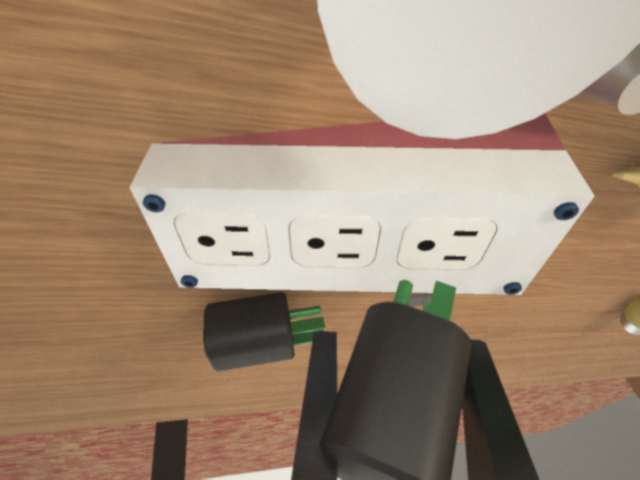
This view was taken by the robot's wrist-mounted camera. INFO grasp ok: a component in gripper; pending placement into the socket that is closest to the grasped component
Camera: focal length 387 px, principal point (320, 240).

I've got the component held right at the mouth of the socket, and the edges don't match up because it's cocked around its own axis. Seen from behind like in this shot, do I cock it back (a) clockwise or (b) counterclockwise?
b

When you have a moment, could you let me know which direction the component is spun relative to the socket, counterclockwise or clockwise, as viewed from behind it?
Clockwise

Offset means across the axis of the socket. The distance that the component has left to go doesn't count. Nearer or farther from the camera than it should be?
farther

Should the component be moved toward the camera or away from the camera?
toward the camera

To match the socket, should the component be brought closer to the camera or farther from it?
Closer

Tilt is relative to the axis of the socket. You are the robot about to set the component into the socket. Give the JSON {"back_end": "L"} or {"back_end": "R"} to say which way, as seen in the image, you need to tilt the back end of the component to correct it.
{"back_end": "R"}

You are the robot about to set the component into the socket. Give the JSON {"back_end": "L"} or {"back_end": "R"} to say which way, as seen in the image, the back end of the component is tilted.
{"back_end": "L"}

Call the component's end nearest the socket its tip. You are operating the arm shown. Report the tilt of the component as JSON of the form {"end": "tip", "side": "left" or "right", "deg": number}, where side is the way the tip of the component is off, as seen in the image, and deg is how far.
{"end": "tip", "side": "right", "deg": 19}

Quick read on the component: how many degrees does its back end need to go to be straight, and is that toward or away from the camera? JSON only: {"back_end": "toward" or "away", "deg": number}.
{"back_end": "away", "deg": 7}

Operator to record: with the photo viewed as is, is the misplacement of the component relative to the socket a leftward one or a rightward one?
Leftward
